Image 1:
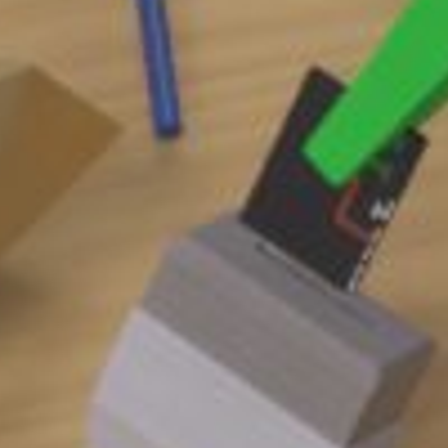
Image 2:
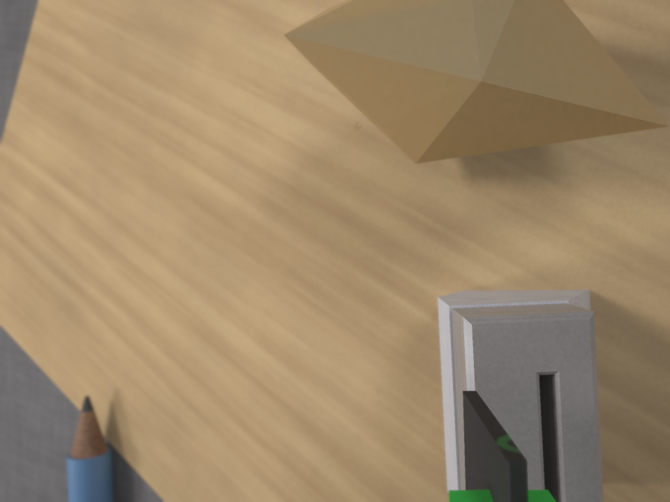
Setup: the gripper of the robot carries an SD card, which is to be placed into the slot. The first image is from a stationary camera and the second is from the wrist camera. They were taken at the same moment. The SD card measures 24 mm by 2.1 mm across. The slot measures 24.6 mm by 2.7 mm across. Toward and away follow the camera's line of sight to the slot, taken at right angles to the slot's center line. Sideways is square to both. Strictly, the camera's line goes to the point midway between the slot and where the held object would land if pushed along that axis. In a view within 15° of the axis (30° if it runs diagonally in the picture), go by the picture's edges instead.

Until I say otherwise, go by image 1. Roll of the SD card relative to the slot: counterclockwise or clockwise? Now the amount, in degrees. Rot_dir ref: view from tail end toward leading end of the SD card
1.3° clockwise
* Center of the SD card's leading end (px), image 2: [471, 465]
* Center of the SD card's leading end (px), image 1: [295, 257]
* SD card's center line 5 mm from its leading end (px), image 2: [476, 477]
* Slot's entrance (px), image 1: [317, 283]
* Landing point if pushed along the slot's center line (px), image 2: [462, 445]
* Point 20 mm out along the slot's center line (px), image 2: [594, 493]
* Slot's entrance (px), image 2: [551, 445]
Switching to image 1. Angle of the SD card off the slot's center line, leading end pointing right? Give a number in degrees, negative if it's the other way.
0.4
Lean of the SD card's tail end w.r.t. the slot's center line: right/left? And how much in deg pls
0.4° left
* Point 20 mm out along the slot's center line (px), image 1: [363, 191]
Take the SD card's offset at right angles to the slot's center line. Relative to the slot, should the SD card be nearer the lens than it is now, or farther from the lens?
Farther
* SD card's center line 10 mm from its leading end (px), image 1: [318, 209]
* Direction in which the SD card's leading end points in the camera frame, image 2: [0.06, 0.01, 1.00]
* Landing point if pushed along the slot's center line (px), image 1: [272, 303]
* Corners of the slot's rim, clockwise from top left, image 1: [257, 247], [264, 244], [377, 320], [370, 324]
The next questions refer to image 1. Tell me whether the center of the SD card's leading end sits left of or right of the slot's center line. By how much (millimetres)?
5.4 mm left
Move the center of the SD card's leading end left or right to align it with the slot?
Right
